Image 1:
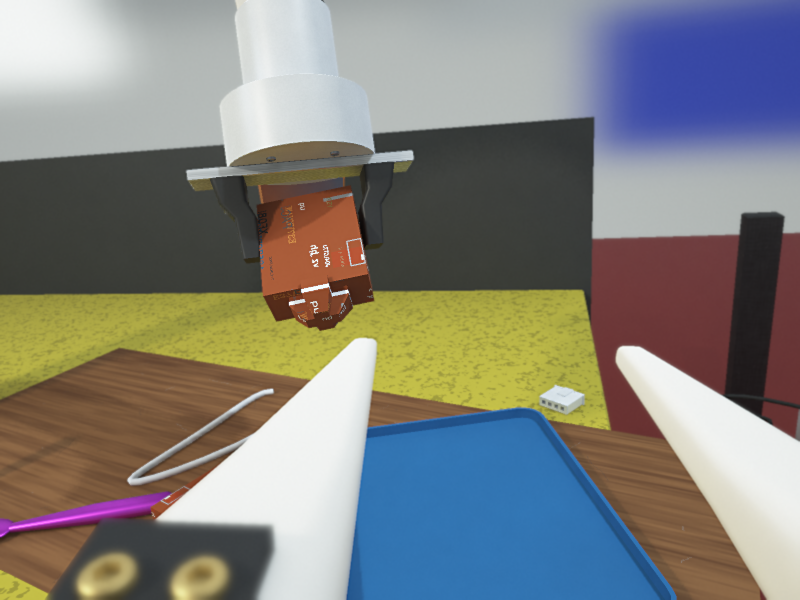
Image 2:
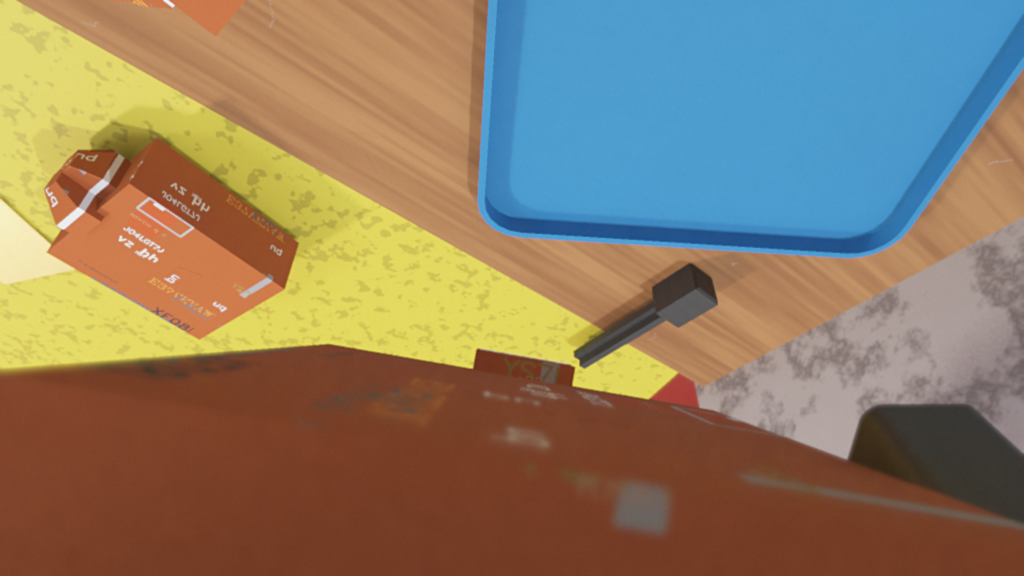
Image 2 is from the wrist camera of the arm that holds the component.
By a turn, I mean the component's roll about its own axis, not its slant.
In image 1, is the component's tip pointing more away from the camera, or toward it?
Toward

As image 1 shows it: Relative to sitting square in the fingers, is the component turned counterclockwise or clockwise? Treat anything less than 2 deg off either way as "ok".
Counterclockwise
